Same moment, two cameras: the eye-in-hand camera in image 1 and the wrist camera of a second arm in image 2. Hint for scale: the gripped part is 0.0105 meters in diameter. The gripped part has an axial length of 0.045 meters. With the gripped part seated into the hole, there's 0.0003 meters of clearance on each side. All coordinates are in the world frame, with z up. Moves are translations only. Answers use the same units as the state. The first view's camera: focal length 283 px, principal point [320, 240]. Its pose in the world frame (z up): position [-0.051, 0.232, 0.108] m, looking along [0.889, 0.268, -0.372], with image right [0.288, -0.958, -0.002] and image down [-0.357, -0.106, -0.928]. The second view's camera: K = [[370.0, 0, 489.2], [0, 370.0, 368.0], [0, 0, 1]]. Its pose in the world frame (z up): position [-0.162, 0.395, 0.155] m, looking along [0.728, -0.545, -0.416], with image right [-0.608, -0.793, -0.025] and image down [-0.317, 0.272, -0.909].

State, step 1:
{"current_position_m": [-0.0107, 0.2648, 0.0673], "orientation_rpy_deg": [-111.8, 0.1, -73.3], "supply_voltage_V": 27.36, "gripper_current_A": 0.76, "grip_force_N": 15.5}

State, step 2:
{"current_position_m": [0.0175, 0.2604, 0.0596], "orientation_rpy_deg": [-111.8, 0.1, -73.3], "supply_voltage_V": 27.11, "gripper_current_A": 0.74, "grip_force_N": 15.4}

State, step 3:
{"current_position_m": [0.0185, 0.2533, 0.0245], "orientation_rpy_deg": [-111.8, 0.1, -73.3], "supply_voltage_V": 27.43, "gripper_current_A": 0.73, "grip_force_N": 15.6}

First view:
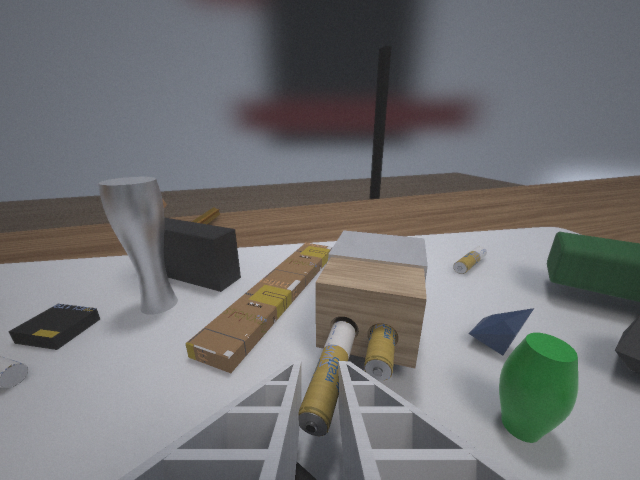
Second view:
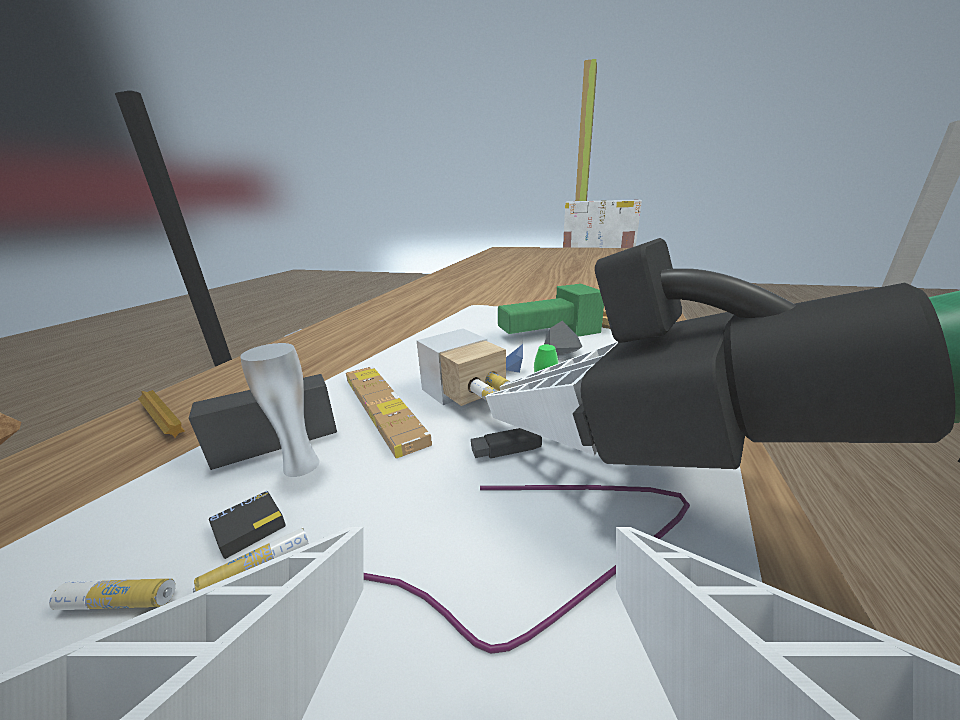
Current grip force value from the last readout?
15.6 N

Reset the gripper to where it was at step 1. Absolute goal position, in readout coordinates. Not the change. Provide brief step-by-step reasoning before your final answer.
Now at [0.0185, 0.2533, 0.0245]
Move by [-0.0292, 0.0115, 0.0428]
x: 0.0185 - 0.0292 = -0.0107
y: 0.2533 + 0.0115 = 0.2648
z: 0.0245 + 0.0428 = 0.0673
=> [-0.0107, 0.2648, 0.0673]

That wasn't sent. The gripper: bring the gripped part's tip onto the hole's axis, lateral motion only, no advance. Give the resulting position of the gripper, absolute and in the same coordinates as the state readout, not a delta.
[0.0185, 0.2534, 0.0245]
